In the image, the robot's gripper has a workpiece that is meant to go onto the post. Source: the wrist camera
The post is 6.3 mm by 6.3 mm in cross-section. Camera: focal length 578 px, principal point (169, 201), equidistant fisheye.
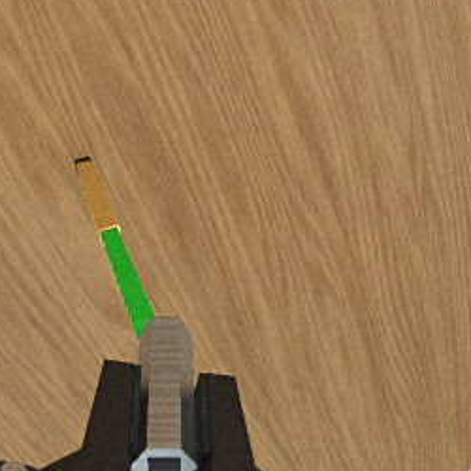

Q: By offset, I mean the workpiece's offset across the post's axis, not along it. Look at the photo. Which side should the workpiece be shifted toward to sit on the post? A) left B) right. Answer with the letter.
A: A
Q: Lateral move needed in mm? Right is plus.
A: -4.3 mm
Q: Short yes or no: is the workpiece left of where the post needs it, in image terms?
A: No
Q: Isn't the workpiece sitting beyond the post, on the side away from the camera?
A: No
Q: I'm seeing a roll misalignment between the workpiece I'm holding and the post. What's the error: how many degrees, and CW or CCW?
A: 8° CW
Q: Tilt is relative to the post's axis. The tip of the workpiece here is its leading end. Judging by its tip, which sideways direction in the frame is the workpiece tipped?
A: Right
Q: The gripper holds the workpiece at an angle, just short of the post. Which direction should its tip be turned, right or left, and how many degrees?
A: Left, 15 degrees
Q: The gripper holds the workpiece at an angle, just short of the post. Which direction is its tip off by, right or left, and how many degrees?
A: Right, 15 degrees
